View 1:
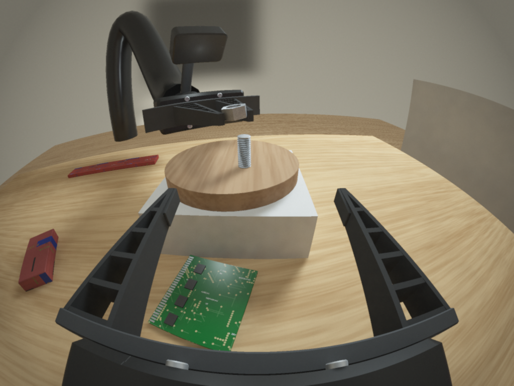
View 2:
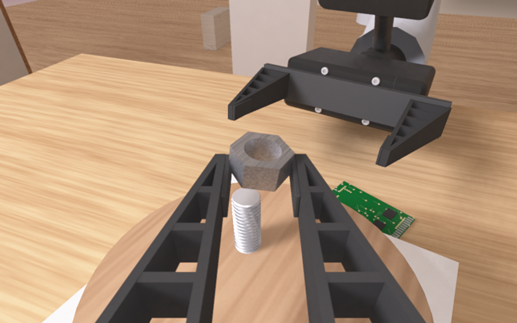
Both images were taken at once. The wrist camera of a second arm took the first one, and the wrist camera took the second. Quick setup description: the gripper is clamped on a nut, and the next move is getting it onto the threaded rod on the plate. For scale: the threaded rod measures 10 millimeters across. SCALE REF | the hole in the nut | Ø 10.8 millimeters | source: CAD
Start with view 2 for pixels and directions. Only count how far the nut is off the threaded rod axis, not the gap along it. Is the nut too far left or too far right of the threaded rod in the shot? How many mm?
Right, 4.1 mm
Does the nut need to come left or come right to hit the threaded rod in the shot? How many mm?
Left, 4.1 mm
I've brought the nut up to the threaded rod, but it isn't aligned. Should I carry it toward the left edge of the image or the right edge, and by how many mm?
The left edge, 4.1 mm
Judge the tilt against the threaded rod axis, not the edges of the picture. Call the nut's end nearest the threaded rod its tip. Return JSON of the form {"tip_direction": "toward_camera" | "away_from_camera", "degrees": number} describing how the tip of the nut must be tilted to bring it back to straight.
{"tip_direction": "toward_camera", "degrees": 3}
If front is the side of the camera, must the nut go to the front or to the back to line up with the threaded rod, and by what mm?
To the back, 4.0 mm.
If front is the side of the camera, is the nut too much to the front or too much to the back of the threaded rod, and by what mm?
Too much to the front, 4.0 mm.
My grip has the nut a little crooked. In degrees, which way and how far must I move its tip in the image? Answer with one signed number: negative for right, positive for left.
-8°
